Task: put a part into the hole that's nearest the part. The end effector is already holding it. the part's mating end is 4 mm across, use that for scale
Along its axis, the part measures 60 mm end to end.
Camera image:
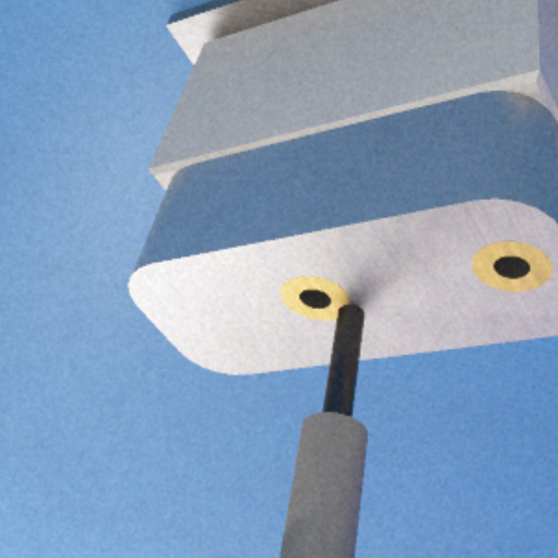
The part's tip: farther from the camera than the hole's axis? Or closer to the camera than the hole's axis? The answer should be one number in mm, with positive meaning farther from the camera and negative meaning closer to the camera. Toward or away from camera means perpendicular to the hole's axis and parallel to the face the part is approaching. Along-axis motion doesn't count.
0.4

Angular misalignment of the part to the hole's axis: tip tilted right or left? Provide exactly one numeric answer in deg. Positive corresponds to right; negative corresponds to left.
-1

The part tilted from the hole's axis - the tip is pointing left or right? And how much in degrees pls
1° left

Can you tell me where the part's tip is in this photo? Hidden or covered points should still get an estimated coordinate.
(351, 309)

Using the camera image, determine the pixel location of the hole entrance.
(315, 298)

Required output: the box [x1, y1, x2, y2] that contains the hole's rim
[299, 288, 331, 308]

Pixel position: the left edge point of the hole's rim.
(299, 295)

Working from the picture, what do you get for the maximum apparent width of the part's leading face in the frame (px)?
19

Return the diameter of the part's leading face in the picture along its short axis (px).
11

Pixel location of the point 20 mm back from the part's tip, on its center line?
(333, 444)

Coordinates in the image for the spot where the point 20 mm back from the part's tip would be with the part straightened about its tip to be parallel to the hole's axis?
(329, 442)

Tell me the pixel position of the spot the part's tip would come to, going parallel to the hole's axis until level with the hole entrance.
(352, 308)
